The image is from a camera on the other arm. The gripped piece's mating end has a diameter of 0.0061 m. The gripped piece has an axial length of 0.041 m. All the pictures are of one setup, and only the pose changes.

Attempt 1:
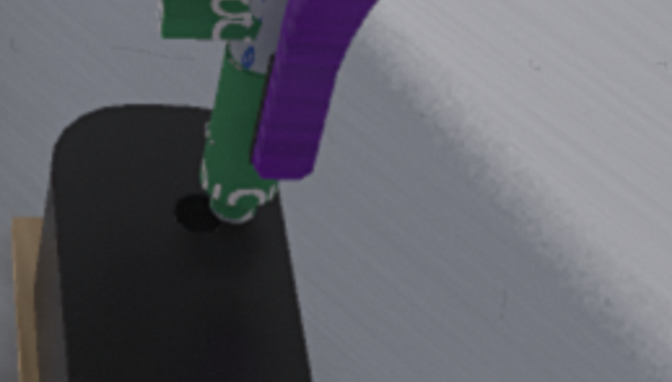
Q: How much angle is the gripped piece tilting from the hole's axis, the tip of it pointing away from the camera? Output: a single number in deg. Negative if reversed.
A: -8

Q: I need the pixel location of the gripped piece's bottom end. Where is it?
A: (232, 207)

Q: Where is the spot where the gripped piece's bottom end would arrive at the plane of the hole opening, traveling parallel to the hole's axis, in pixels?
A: (230, 215)

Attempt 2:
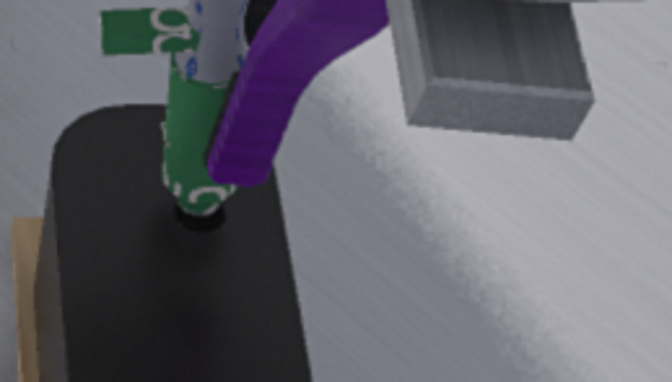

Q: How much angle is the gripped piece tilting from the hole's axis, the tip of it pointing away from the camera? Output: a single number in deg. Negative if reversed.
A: -1

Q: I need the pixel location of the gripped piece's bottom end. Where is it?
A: (198, 198)

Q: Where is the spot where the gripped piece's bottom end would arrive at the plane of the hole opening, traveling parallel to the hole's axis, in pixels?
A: (197, 205)

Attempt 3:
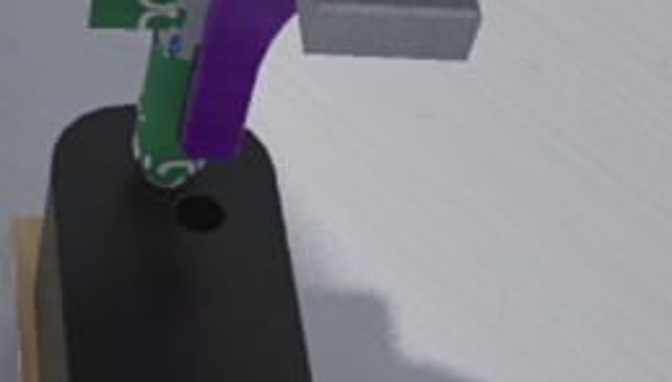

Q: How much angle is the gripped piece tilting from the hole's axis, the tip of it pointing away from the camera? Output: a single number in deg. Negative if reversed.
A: 0

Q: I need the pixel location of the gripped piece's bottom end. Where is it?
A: (165, 170)

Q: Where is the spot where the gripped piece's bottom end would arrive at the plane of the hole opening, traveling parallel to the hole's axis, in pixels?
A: (165, 171)

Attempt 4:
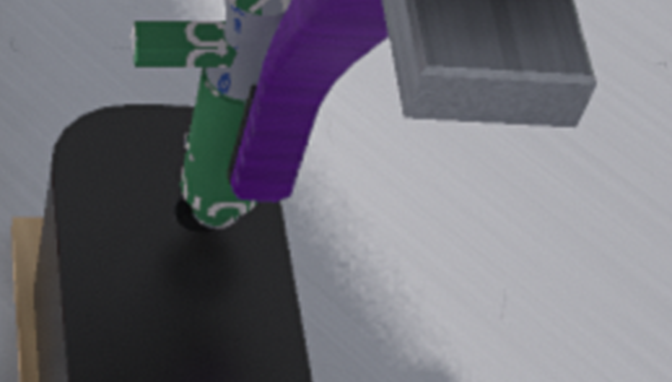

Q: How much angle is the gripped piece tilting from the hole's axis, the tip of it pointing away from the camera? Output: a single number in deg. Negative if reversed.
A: 0

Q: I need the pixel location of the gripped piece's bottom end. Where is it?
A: (215, 211)

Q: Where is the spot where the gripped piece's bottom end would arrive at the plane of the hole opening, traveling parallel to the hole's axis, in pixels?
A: (211, 228)

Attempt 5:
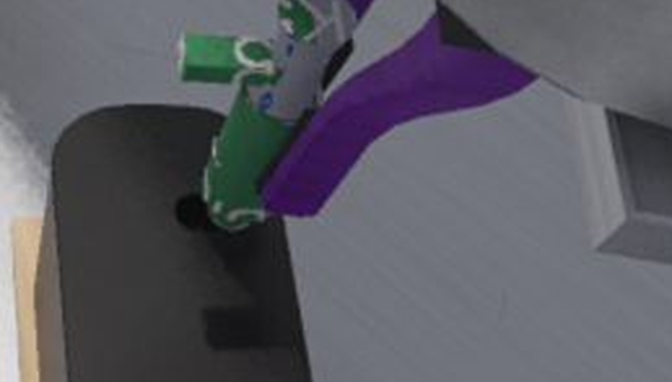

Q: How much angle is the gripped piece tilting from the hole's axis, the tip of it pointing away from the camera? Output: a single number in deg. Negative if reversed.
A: 3

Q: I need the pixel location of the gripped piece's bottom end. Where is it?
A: (229, 211)

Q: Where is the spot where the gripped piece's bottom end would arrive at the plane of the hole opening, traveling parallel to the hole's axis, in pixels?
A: (229, 213)

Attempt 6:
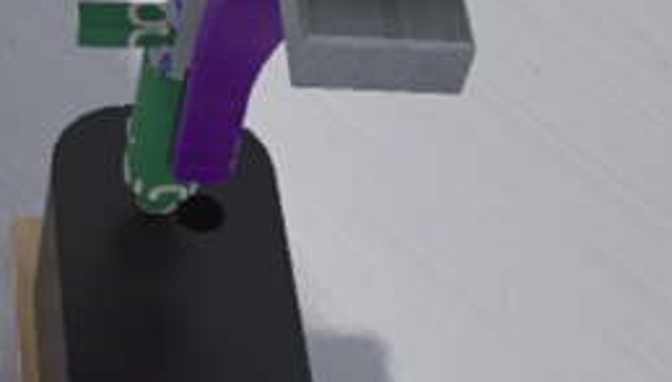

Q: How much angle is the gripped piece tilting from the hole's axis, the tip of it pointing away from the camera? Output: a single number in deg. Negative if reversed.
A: -2

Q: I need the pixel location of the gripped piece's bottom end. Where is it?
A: (156, 197)

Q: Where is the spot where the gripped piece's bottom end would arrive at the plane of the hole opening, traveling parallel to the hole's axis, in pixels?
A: (154, 209)

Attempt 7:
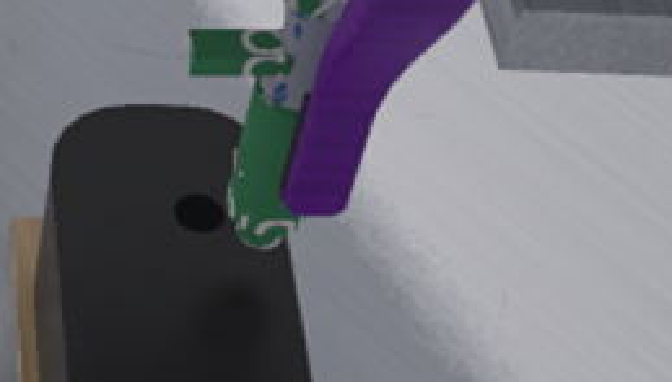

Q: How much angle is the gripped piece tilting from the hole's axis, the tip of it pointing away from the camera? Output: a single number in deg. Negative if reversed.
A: -3

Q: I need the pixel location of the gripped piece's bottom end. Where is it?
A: (259, 232)

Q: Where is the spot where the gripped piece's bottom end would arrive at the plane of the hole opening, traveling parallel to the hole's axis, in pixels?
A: (250, 266)
